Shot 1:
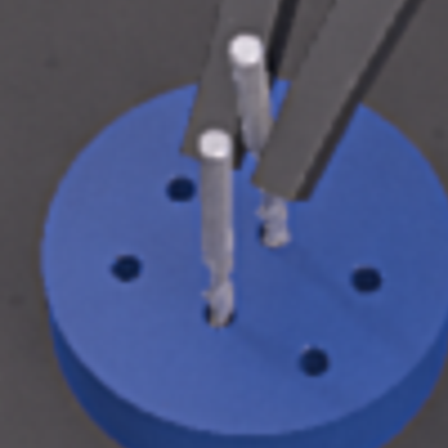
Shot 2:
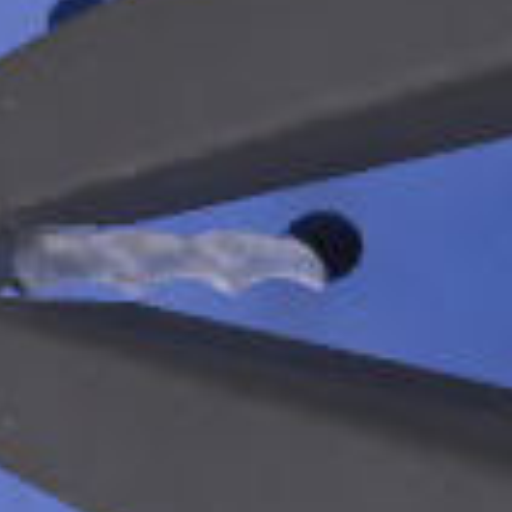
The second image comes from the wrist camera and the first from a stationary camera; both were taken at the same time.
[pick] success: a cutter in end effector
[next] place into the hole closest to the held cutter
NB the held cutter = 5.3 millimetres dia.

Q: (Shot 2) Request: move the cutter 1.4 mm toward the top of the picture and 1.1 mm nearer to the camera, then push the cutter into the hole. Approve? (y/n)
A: No. Swing the cutter's rear end 8 degrees nearer to the camera, pivoting on its leading end. Then make that move, and guide it straight in.
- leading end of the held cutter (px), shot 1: (276, 239)
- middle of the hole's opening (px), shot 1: (272, 233)
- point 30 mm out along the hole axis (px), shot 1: (272, 145)
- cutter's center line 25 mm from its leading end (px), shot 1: (266, 182)
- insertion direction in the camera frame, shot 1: [0.04, 0.57, 0.82]
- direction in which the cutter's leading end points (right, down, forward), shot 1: [0.11, 0.46, 0.88]
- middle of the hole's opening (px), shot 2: (320, 246)
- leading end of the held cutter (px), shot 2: (303, 262)
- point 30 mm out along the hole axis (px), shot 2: (161, 244)
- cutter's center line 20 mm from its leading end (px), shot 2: (161, 262)
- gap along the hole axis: 0.4 mm
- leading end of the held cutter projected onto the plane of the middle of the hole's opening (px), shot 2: (305, 262)
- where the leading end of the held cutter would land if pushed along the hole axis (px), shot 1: (276, 241)
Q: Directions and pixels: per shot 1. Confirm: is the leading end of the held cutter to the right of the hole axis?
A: yes
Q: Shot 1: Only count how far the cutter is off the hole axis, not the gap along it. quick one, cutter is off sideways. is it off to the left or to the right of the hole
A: to the right
